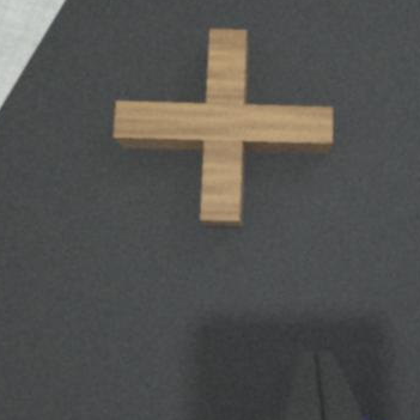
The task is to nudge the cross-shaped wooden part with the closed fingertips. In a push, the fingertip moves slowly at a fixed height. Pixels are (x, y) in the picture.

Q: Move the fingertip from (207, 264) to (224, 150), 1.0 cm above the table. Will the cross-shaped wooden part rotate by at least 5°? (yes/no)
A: no
